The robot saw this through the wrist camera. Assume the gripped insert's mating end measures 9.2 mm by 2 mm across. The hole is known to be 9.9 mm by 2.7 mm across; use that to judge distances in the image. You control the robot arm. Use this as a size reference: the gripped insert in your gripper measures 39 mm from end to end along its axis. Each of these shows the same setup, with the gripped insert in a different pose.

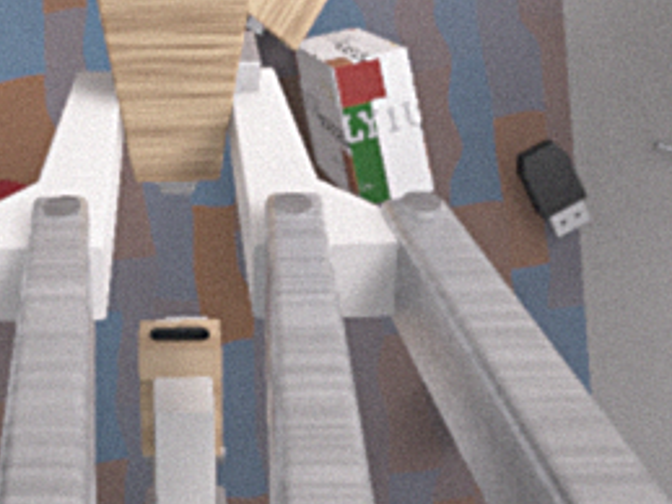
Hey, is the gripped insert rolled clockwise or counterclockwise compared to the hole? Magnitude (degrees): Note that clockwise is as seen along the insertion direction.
0 deg
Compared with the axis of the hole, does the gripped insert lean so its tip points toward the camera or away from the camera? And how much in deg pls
0 deg
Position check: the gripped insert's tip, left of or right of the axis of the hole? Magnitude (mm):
0.0 mm
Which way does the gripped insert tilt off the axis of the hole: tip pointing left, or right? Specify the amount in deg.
0 deg
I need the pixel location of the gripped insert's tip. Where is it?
(177, 192)
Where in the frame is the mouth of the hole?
(179, 334)

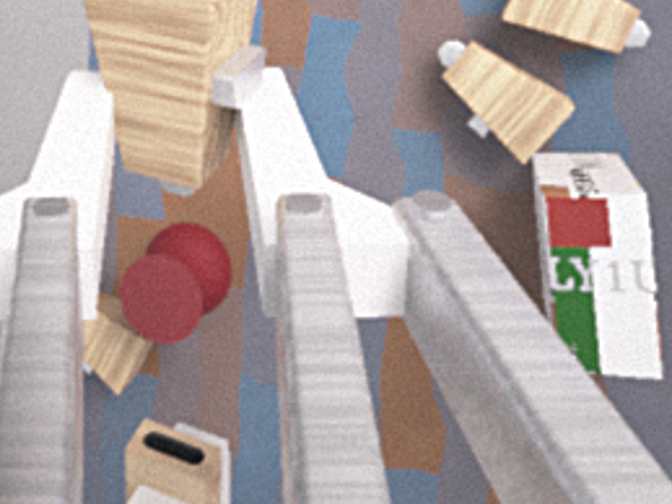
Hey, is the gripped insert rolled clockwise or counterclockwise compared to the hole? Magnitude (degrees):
clockwise, 2 deg
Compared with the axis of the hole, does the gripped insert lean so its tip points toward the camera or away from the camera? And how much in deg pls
away, 2 deg
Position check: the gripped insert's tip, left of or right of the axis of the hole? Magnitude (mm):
right, 0.5 mm
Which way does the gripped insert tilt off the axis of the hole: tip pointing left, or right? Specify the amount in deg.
right, 1 deg
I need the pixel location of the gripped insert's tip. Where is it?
(177, 192)
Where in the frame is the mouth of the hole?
(173, 448)

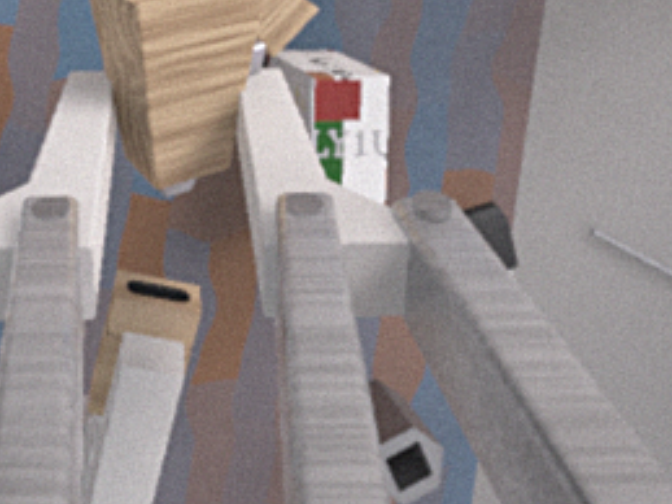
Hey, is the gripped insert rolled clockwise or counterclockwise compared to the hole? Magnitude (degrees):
counterclockwise, 28 deg
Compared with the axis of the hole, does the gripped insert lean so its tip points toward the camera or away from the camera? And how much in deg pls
away, 3 deg
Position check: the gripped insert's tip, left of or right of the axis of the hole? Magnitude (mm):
left, 1.0 mm
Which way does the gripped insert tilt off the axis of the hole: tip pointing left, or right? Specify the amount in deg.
right, 13 deg
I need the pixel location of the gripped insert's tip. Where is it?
(177, 192)
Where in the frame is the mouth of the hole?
(158, 291)

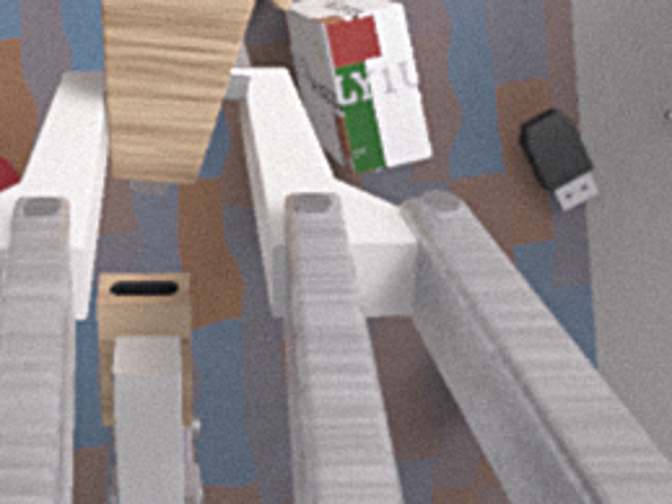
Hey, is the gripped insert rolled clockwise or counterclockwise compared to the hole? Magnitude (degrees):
counterclockwise, 2 deg
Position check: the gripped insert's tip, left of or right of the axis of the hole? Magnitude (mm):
right, 1.2 mm
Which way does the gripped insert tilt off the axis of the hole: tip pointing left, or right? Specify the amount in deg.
left, 7 deg
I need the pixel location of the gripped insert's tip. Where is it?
(148, 191)
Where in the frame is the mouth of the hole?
(144, 288)

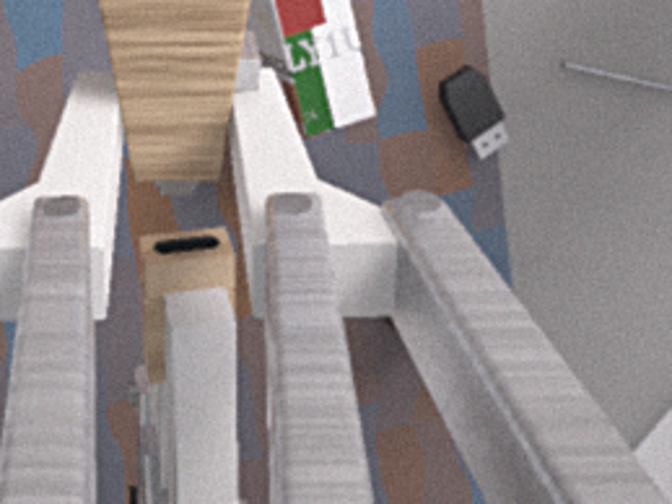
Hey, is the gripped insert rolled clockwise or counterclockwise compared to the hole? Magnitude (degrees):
clockwise, 9 deg
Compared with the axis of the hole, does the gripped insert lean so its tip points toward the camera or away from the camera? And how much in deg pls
toward, 2 deg
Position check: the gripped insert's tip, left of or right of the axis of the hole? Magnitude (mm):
left, 1.5 mm
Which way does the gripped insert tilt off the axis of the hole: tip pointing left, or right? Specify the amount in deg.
0 deg
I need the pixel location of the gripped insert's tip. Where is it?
(176, 192)
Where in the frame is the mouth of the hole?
(186, 244)

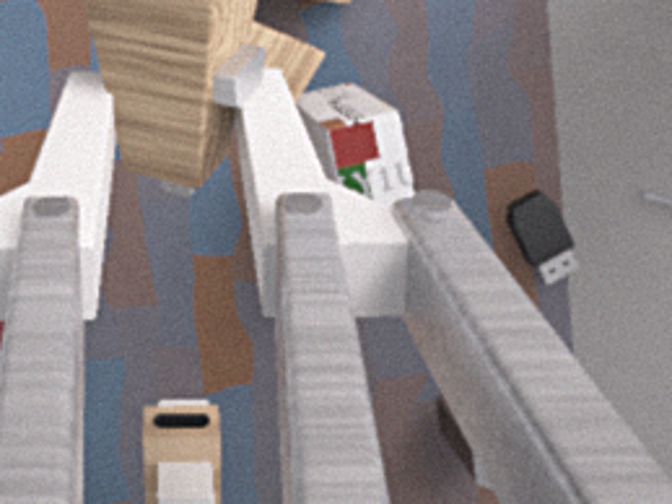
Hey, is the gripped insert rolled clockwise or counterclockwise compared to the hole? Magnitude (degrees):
clockwise, 27 deg
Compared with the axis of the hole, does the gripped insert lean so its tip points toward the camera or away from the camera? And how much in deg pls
0 deg
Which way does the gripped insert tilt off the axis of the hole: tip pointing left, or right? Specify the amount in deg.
0 deg
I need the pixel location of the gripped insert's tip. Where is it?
(176, 192)
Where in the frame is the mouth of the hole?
(181, 420)

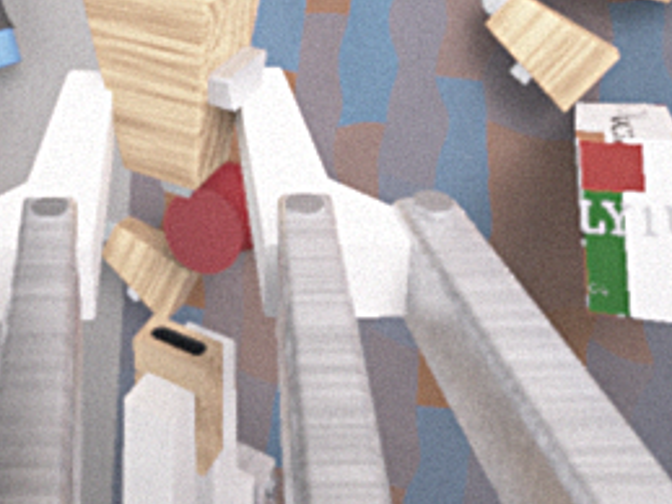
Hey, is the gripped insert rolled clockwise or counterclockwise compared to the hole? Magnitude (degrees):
0 deg
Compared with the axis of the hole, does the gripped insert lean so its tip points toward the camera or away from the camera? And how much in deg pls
0 deg
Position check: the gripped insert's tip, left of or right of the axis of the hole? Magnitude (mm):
0.0 mm
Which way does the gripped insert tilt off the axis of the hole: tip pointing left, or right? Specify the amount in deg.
0 deg
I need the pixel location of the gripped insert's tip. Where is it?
(176, 192)
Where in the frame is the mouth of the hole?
(178, 340)

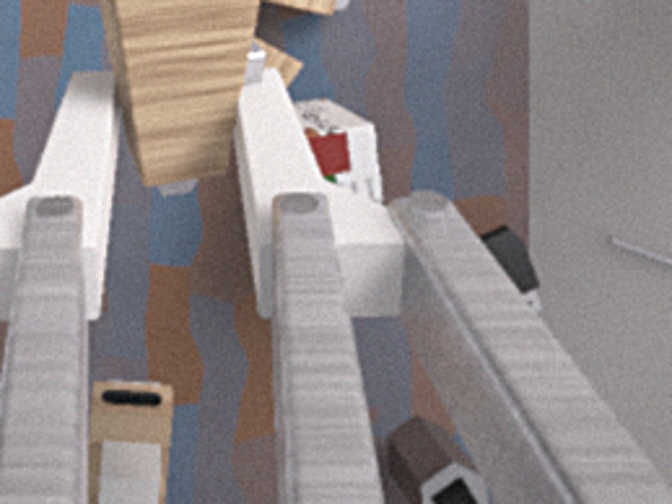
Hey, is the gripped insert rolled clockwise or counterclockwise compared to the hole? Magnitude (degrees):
counterclockwise, 15 deg
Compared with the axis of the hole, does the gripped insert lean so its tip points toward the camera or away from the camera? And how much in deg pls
away, 3 deg
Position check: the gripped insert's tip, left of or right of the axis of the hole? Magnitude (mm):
right, 4.9 mm
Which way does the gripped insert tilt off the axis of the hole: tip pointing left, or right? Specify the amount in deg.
right, 5 deg
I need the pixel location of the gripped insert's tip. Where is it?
(176, 192)
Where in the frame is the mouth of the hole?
(132, 398)
